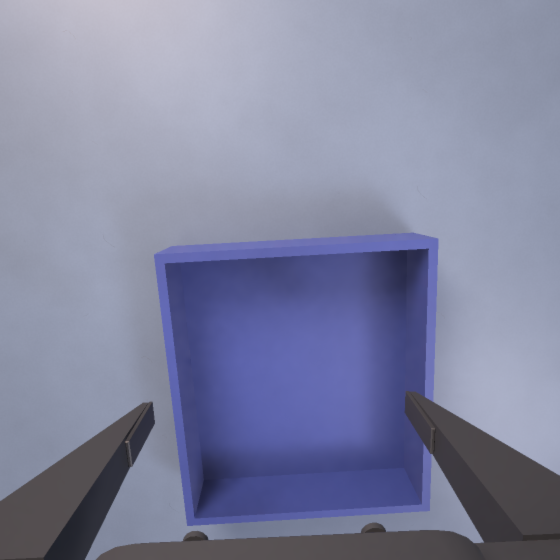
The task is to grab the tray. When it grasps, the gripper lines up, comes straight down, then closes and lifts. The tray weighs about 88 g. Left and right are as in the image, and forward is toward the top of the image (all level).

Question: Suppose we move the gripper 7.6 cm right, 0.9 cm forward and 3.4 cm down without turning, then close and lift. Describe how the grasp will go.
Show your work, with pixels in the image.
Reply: Open fingertips: (336, 353) and (540, 345)
Their height above the table: 1.9 cm
Way in: clear.
The fingers overlap it by 1.1 cm from their tips.
Width at the pads: 0.3 cm
Once gripped, the pads press on it head-on.
Weight: about 88 g
Center of mass: (300, 373), 5.8 cm horizontally from the middle of where it's gripped
The pads can hold that.
Answer: It's held firmly, and lifts cleanly.

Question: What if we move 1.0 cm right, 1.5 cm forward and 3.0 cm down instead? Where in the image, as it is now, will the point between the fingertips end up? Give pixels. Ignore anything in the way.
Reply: (301, 341)

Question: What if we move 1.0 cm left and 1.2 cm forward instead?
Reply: (253, 379)
